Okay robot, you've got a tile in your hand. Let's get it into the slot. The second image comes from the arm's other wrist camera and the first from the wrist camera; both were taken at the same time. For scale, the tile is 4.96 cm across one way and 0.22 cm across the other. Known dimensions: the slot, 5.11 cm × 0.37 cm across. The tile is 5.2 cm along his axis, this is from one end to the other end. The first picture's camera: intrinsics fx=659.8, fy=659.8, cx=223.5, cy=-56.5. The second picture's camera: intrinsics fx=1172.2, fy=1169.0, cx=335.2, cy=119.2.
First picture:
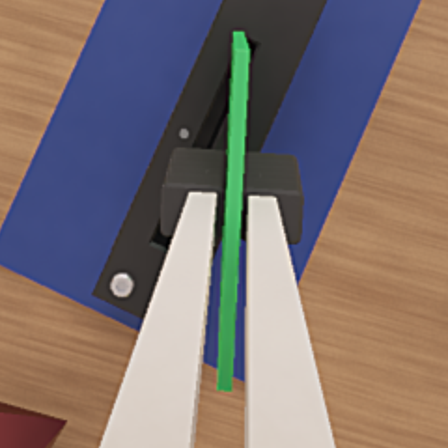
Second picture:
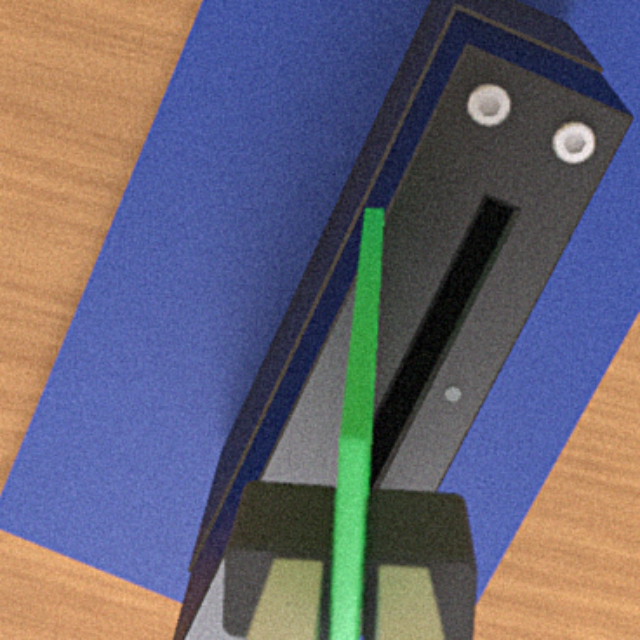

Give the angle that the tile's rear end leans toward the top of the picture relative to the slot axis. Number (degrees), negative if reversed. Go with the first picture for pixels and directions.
+1
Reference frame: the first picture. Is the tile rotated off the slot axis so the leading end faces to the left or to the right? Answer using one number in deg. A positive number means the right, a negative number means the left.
-1
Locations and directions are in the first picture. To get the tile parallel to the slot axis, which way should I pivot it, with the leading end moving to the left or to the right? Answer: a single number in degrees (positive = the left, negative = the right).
-1
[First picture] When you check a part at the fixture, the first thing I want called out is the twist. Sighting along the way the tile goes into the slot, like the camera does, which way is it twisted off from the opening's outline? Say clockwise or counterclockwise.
counterclockwise
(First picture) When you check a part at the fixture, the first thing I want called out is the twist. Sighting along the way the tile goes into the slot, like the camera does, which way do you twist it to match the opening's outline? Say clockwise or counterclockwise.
clockwise
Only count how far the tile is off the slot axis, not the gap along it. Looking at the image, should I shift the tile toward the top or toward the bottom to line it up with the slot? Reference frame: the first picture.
Shift it toward the bottom of the image.
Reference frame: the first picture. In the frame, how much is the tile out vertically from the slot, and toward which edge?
1.0 mm, toward the top edge
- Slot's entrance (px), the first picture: [205, 143]
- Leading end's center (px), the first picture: [232, 141]
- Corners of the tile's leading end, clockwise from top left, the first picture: [233, 31], [243, 31], [231, 254], [221, 253]
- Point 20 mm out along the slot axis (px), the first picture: [200, 167]
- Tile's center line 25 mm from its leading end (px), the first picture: [232, 170]
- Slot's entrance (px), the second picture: [414, 376]
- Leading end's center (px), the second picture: [364, 391]
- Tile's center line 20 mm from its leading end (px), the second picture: [357, 481]
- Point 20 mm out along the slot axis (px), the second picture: [417, 460]
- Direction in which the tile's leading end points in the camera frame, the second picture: [0.06, -0.28, 0.96]
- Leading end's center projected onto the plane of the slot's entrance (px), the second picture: [365, 383]
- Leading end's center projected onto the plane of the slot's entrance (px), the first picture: [232, 138]
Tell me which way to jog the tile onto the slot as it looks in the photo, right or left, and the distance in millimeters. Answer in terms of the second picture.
Right, 6.3 millimeters
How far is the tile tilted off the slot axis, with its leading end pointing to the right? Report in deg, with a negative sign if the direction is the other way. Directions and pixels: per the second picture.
+1
